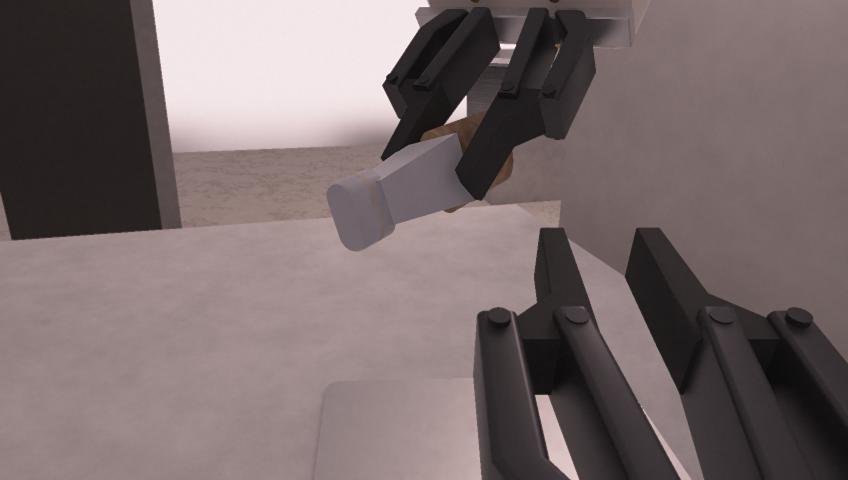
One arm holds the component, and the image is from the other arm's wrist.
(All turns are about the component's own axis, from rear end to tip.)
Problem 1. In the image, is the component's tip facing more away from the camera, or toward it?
toward
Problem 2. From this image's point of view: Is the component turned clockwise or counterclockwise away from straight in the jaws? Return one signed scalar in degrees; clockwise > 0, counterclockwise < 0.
-19
